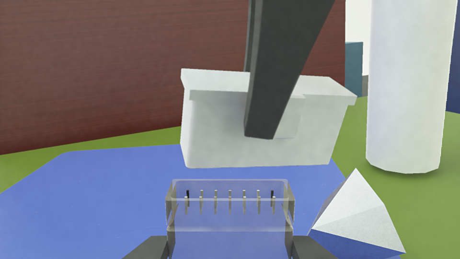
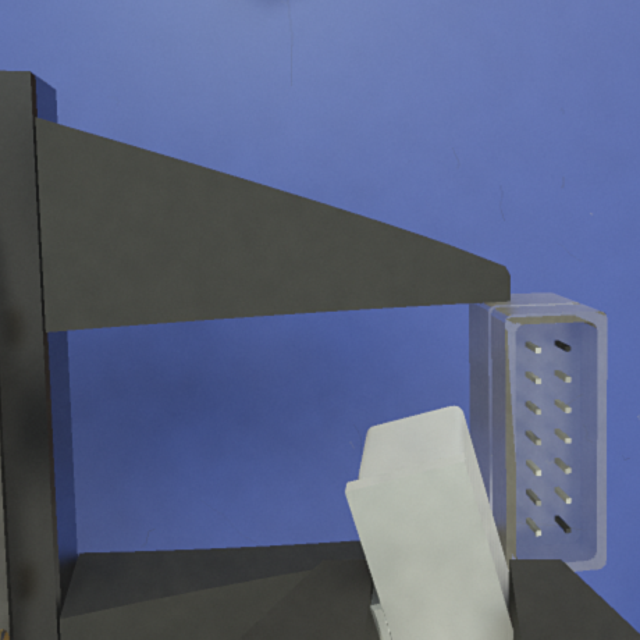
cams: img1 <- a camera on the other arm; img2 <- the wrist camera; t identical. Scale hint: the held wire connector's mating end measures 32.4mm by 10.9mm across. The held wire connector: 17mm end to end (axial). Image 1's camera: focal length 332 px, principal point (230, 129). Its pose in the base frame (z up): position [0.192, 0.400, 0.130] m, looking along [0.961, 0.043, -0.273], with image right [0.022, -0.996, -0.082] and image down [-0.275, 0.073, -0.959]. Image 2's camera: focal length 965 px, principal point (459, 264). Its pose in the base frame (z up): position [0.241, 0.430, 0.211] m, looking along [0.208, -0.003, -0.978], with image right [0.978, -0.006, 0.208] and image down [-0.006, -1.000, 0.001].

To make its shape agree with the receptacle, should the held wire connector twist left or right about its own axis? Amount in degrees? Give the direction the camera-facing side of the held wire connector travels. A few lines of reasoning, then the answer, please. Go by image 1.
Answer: Across its leading end, its midline runs from (182, 154) to (318, 152)
Matched to the receptacle, that would run from (182, 144) to (325, 162)
So it's rolled about 15° right
Final answer: left, 15 degrees
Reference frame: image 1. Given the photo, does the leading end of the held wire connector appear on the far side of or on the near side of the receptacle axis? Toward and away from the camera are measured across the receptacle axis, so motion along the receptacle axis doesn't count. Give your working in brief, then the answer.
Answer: Image 1: leading end at (254, 153), receptacle at (230, 188)
Image 2: leading end at (451, 545), receptacle at (556, 444)
Let g be the gap along the axis, d the offset away from image 1's camera, and s the offset to the right in image 1
s ≈ 6.2 mm
In image 1 it looks 7.8 mm out along the axis: 0.9 g + 0.44 d - 0.02 s = 7.8
In image 2 it looks 16.3 mm across the axis (down is positive): -0.65 d + 0.76 s = 16.3
Solving: g = 17.5 mm, d = -17.8 mm
Final answer: near side
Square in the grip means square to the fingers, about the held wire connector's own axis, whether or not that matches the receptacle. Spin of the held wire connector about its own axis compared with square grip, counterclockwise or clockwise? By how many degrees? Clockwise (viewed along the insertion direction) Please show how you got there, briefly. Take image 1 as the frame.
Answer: Across its leading end, its midline runs from (182, 154) to (318, 152)
Square in the fingers, that would run from (182, 144) to (325, 162)
So it's rolled about 15° counterclockwise
Final answer: counterclockwise, 15 degrees
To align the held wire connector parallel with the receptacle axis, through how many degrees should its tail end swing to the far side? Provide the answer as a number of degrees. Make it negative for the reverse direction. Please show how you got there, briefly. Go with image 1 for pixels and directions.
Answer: If it were straight, the held wire connector would be seen about 70° from end-on
It's seen about 60° from end-on
Its tail end leans 70 - 60 = 10° to the near side, so its leading end points to the far side
Final answer: 10
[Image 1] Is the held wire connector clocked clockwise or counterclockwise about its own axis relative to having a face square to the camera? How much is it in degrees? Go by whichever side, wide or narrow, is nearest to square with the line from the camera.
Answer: counterclockwise, 24 degrees
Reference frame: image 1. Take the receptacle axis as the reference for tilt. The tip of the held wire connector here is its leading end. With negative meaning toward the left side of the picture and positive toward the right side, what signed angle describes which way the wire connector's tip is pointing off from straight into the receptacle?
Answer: -8°
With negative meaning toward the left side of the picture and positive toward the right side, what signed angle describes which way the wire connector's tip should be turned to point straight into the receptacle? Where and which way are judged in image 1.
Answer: +8°
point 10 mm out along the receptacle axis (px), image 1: (230, 156)
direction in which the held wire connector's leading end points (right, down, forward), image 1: [-0.14, 0.88, 0.45]
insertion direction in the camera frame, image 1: [0.00, 0.96, 0.28]
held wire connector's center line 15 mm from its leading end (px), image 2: (452, 623)
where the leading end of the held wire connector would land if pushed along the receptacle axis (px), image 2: (424, 495)
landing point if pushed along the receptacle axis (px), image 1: (253, 222)
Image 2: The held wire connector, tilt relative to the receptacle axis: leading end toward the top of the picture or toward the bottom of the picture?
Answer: up
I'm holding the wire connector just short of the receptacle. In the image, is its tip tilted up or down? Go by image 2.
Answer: Up
